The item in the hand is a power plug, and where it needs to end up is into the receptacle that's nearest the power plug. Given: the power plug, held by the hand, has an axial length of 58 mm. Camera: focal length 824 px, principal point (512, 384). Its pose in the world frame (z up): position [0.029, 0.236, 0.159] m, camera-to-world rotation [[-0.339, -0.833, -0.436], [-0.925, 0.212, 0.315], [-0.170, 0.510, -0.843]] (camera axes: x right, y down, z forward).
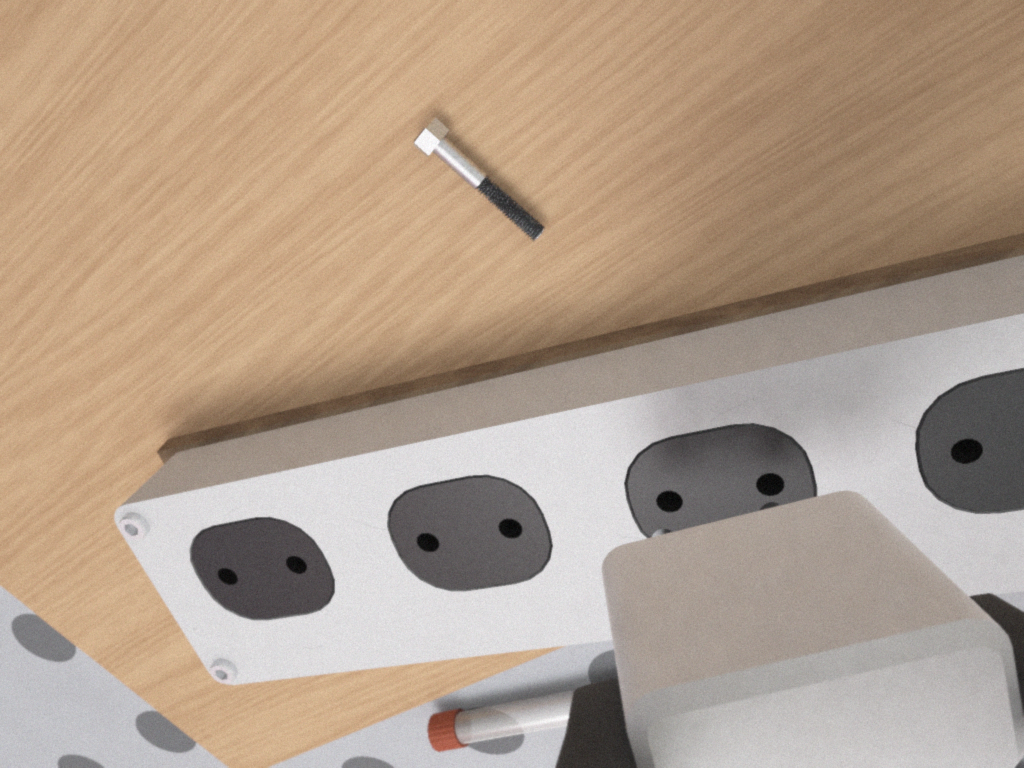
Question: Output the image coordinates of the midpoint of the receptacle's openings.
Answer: (718, 493)
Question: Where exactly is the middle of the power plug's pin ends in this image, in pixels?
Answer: (716, 526)
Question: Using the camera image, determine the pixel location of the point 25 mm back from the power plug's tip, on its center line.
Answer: (752, 595)
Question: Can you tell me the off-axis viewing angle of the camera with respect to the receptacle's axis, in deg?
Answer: 34
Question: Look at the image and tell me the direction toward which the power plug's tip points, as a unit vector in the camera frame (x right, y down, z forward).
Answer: [0.03, -0.24, 0.97]
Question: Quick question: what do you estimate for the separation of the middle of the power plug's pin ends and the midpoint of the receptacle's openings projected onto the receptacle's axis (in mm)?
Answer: 13.5
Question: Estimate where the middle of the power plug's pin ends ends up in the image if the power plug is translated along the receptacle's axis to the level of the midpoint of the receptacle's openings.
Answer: (715, 483)
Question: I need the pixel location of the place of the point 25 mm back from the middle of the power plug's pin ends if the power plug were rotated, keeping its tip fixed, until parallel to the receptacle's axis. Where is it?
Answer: (720, 627)
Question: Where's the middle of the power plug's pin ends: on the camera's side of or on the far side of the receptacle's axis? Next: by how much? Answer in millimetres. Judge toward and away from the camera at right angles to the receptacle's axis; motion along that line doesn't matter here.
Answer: 2.3 mm to the camera's side
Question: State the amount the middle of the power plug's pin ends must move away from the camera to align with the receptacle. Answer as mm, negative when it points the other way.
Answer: 2.3
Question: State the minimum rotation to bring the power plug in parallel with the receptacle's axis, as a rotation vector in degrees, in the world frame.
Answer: [-13, -10, 1]
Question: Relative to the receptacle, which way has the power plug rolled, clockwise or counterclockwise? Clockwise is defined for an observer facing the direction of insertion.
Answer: clockwise
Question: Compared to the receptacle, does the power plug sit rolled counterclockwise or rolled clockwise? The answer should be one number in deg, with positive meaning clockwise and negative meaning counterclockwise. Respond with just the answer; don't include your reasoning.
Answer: 2
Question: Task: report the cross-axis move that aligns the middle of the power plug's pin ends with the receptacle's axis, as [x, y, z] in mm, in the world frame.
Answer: [-2.3, -0.2, 0.2]
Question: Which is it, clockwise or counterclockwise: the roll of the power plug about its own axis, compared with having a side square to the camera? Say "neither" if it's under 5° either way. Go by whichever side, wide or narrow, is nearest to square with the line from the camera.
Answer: clockwise
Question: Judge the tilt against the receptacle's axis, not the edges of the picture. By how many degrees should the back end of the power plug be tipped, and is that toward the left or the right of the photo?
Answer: 11°, toward the left.
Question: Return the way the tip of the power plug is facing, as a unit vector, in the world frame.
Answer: [-0.24, 0.23, -0.94]
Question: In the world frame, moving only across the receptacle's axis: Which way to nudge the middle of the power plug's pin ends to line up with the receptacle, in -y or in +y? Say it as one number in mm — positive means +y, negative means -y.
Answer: -0.2
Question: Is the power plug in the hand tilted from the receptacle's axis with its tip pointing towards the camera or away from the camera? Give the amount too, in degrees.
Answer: 12° away
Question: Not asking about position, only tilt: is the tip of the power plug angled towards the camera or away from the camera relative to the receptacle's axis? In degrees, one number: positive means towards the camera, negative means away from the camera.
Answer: -12
